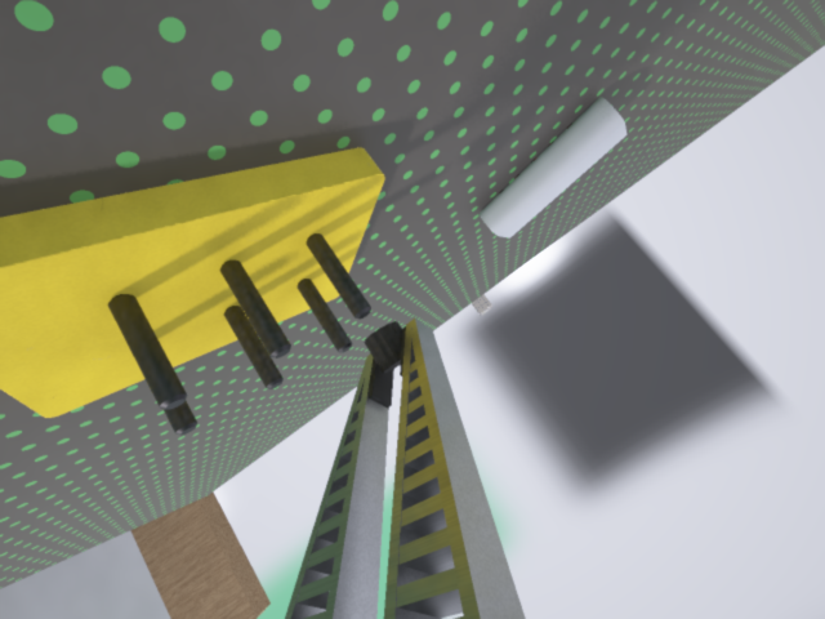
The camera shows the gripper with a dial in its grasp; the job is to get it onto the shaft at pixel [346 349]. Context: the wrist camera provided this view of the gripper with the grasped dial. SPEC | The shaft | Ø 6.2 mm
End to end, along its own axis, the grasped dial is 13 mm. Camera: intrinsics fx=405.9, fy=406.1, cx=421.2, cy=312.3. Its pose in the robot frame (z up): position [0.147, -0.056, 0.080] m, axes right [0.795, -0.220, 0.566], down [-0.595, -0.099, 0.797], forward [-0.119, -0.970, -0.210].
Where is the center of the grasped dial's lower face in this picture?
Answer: (380, 332)
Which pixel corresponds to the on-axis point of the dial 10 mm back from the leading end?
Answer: (395, 354)
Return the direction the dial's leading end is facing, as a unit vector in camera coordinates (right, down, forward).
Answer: [-0.53, -0.83, 0.18]
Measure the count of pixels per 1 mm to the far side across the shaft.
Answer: 0.7
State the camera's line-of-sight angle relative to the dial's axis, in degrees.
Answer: 78.6
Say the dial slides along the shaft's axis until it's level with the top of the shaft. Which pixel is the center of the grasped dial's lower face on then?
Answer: (378, 327)
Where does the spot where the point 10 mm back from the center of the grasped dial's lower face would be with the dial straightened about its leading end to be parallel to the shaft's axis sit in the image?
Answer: (395, 354)
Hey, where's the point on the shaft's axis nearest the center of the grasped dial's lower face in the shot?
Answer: (349, 353)
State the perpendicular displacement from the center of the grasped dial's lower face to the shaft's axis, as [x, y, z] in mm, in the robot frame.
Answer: [-13.9, 2.3, 0.0]
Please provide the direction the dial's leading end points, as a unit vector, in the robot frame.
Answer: [0.05, 0.02, -1.00]
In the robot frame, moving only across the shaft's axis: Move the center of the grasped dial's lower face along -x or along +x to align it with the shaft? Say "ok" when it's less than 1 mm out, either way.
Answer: -x
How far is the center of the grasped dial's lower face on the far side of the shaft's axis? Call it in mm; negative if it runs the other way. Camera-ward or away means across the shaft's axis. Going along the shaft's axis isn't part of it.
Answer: -1.6
